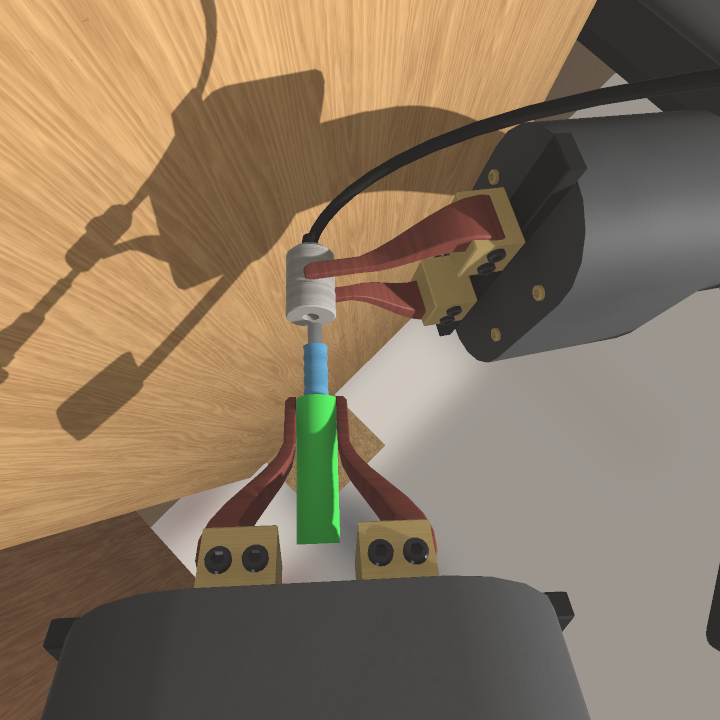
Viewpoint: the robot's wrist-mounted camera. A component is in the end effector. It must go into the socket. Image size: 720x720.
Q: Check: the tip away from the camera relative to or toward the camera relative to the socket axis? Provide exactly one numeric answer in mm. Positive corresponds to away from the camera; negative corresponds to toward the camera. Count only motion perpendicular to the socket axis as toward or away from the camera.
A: 2.6
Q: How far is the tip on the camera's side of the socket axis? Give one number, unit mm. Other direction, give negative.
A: -2.6
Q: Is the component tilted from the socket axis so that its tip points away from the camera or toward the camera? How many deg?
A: toward, 1°
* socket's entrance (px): x=310, y=317
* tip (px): x=314, y=325
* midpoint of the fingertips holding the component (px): x=316, y=399
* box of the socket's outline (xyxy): [302, 313, 318, 320]
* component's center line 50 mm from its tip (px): x=317, y=481
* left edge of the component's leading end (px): x=307, y=325
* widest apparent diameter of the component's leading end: 15 px
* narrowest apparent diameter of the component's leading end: 6 px
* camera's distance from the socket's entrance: 17.3 cm
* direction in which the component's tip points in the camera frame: [-0.04, -0.95, 0.32]
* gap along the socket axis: 1.6 mm
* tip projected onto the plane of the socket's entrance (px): x=314, y=320
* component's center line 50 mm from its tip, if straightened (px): x=317, y=480
